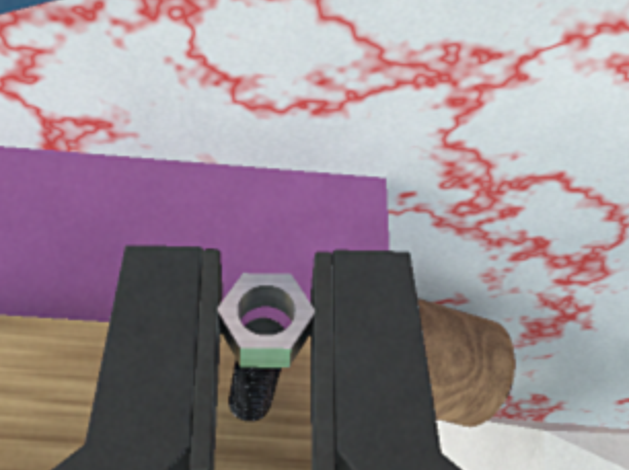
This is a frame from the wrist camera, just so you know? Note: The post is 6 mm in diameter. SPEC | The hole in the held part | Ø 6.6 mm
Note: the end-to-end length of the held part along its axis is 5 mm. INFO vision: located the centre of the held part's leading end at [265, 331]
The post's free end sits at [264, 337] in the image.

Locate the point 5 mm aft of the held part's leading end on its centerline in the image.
[266, 310]

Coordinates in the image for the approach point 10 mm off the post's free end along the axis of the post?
[273, 296]

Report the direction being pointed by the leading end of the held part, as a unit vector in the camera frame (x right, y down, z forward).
[-0.01, 0.48, 0.88]

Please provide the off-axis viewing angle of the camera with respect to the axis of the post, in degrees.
28

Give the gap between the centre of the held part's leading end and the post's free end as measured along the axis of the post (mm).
1.9

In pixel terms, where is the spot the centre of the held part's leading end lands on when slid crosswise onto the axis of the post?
[266, 330]

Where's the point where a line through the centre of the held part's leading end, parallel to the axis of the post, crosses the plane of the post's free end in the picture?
[264, 338]

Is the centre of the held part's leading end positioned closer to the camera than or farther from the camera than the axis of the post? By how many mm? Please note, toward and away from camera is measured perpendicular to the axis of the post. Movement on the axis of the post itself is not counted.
0.1 mm closer

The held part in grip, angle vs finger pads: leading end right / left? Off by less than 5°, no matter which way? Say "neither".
neither

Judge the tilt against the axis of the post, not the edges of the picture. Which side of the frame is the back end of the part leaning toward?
Left

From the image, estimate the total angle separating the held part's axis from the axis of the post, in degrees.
5
